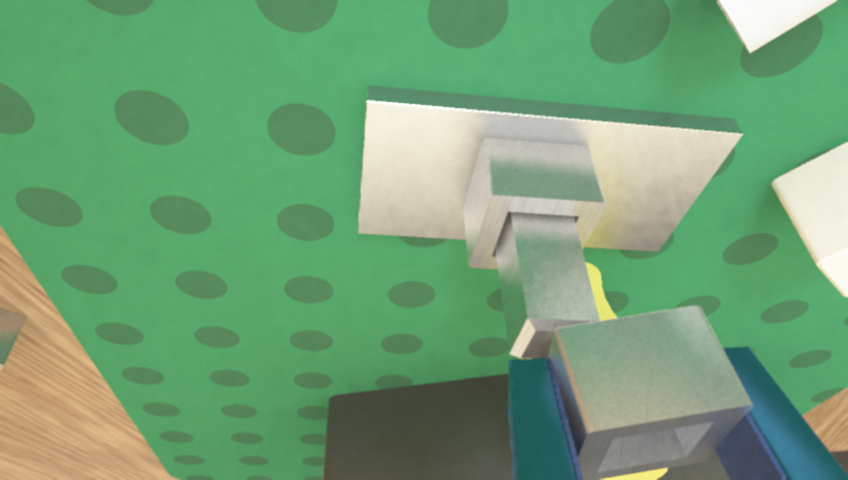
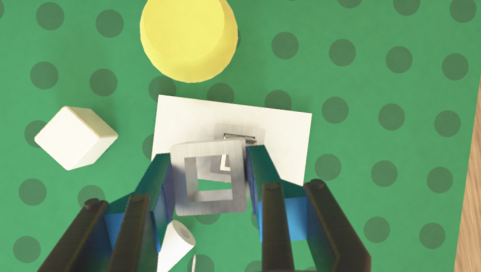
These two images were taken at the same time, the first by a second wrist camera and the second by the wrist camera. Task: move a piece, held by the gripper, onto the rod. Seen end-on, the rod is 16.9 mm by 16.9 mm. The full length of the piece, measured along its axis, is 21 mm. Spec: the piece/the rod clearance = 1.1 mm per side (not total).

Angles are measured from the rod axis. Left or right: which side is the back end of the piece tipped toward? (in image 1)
Right
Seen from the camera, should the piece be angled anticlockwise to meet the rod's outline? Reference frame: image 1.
No
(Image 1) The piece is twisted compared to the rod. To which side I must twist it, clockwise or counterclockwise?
Clockwise
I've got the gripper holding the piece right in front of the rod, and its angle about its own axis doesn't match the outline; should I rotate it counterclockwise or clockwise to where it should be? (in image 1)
Rotate it 12° clockwise.
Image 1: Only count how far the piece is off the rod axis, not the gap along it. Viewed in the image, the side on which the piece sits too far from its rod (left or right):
Right
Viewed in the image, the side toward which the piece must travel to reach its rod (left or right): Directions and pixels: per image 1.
Left
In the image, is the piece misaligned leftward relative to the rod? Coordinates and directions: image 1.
No
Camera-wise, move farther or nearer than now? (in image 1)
Farther
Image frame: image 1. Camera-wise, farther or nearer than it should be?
Nearer
